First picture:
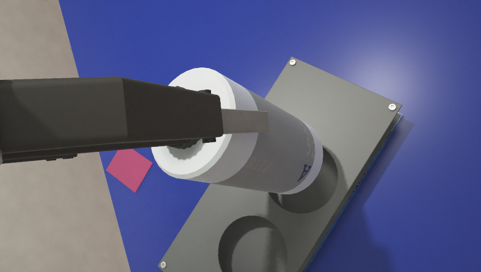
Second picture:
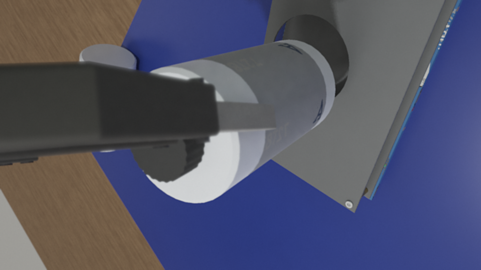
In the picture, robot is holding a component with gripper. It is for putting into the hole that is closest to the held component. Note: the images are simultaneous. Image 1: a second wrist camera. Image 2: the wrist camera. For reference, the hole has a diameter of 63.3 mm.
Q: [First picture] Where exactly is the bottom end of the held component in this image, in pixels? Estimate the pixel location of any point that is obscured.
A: (287, 156)

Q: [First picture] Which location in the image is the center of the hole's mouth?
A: (300, 176)

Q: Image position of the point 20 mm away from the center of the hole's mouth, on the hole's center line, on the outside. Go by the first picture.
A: (294, 172)

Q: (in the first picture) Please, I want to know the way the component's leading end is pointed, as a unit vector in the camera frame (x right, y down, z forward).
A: [0.56, 0.21, 0.80]

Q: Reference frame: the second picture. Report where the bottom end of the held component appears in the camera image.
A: (291, 86)

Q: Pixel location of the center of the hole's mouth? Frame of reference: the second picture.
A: (307, 61)

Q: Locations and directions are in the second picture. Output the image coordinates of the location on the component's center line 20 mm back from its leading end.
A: (277, 92)

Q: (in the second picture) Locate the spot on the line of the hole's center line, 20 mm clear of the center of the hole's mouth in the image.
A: (291, 67)

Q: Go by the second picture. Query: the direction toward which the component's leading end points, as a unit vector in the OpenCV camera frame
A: [0.51, -0.28, 0.81]

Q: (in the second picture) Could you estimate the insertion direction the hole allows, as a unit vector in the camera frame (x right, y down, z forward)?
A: [0.66, -0.33, 0.67]

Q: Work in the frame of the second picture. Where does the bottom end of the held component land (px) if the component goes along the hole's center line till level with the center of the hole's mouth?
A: (315, 75)

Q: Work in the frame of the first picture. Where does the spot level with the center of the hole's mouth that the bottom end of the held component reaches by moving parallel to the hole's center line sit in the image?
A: (296, 163)

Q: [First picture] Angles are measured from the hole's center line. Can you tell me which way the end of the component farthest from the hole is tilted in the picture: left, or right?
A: Left

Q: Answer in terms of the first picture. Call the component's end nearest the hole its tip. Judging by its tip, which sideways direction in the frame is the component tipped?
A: Right

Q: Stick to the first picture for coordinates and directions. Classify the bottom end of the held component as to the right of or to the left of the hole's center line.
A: left

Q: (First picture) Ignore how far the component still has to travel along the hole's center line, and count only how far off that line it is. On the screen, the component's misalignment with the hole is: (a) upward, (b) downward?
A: (a) upward

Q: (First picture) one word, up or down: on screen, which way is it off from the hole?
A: up

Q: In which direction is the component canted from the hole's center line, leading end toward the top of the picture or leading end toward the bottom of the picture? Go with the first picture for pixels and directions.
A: up

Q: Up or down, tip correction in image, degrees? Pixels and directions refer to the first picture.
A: Down 1.7°

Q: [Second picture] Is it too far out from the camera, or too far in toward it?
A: Too far in toward the camera, 1.5 mm.

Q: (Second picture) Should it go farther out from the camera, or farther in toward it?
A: Farther out from the camera, 1.5 mm.
